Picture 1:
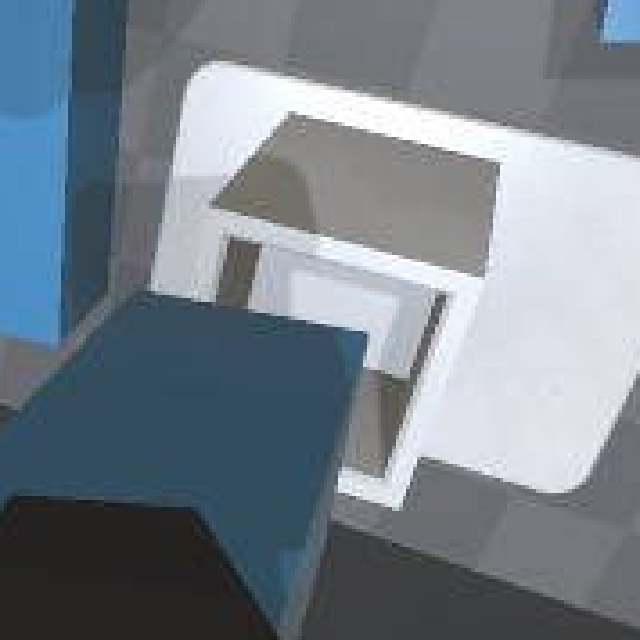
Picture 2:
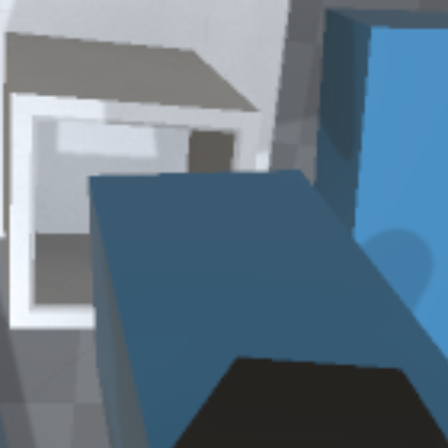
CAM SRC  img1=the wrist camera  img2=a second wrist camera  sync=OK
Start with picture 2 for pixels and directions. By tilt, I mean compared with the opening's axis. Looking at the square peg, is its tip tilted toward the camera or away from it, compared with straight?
toward
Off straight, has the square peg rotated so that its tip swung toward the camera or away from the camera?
Toward the camera
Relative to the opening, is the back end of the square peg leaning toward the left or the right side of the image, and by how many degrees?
Toward the left side, 2 degrees
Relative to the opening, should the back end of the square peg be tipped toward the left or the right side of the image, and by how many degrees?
Toward the right side, 2 degrees
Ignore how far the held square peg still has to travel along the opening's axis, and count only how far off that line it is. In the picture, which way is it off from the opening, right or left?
right
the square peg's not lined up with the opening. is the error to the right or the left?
to the right
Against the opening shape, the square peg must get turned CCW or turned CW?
CW
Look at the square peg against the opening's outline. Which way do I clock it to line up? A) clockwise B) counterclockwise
A
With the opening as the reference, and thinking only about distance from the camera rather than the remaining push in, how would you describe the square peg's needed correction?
Closer to the camera
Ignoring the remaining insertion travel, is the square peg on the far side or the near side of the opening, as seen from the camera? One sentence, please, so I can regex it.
It is on the far side.
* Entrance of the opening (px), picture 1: (307, 364)
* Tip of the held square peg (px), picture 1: (233, 416)
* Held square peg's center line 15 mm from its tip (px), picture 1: (210, 459)
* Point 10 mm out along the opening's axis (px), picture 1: (296, 390)
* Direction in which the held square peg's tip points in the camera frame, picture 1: [0.32, -0.43, 0.84]
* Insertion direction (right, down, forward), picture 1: [0.34, -0.49, 0.81]
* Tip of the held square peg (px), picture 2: (196, 268)
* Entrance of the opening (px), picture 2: (134, 221)
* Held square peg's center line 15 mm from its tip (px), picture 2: (212, 309)
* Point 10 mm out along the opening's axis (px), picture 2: (142, 239)
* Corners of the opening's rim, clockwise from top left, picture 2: (37, 120), (236, 134), (217, 308), (33, 307)
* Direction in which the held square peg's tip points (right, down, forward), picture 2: [-0.29, -0.48, 0.83]
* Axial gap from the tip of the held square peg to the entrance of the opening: 24.0 mm
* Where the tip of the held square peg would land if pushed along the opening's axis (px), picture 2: (172, 222)
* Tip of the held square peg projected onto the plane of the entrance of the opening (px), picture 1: (266, 352)
